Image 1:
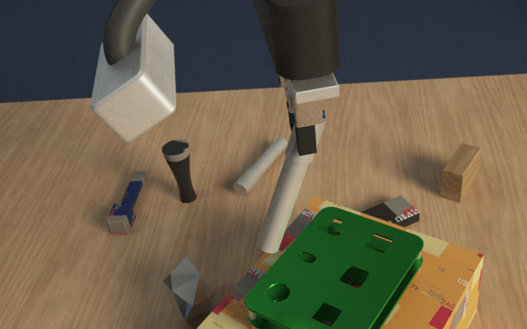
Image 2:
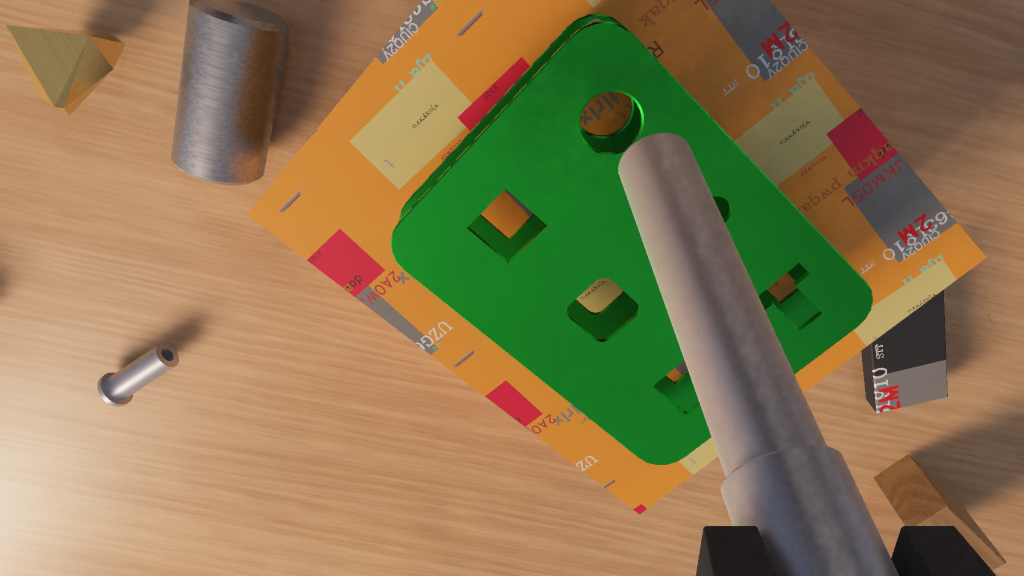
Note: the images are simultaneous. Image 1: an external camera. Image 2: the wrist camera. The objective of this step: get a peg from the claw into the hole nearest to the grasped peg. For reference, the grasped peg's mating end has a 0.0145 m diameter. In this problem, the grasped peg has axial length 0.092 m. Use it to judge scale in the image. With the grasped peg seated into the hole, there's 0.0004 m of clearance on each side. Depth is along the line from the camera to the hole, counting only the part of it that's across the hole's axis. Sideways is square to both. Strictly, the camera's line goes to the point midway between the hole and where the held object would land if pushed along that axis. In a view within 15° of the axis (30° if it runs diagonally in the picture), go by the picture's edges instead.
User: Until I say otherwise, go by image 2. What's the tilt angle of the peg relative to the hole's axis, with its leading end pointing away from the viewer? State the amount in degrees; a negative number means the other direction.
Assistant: -26
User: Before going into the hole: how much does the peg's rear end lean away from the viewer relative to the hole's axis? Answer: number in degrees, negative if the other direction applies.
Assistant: 26
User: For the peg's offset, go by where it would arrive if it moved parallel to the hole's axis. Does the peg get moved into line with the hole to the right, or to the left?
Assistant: left
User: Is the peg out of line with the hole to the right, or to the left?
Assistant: right
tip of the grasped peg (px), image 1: (267, 246)
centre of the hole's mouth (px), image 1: (278, 292)
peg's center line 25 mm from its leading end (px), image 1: (278, 213)
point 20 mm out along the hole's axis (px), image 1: (275, 271)
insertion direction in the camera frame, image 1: [0.12, 0.79, 0.60]
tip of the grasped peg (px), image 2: (654, 162)
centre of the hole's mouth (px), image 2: (611, 123)
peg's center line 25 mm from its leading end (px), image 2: (693, 257)
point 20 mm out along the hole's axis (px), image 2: (622, 144)
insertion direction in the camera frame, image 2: [0.00, -0.45, 0.89]
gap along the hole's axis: 40.7 mm
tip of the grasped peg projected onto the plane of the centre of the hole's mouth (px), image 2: (625, 114)
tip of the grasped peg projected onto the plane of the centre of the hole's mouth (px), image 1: (274, 289)
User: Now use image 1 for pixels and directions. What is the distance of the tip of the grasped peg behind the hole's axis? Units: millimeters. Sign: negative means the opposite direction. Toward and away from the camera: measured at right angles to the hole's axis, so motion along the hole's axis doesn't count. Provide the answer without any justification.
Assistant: 3.3
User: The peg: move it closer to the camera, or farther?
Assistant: Closer
